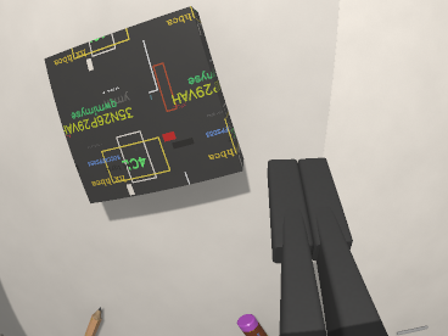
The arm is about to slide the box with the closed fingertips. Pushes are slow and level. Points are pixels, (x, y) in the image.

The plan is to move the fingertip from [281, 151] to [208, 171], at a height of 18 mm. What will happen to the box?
It slides, and turns clockwise by about 15° (seen from above).
